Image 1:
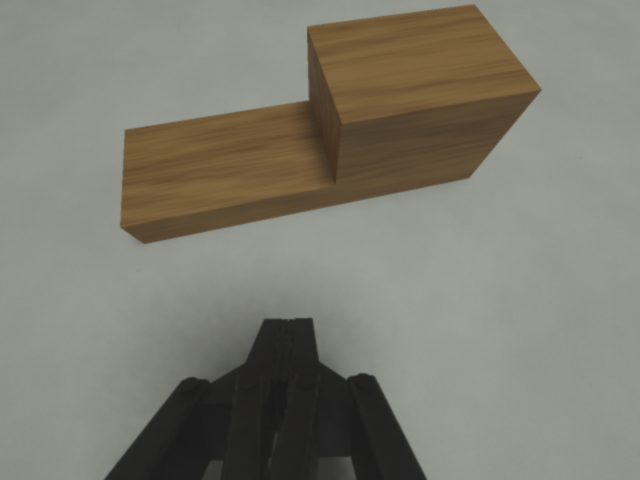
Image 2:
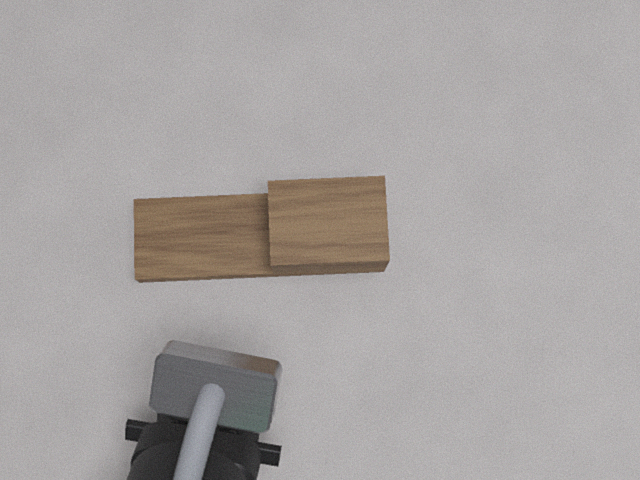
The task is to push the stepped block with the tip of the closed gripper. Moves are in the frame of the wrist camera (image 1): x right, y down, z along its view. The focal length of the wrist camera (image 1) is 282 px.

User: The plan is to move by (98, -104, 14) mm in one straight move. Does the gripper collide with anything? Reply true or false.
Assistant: true

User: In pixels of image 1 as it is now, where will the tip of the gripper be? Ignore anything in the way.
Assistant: (519, 88)

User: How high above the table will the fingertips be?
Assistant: 39 mm
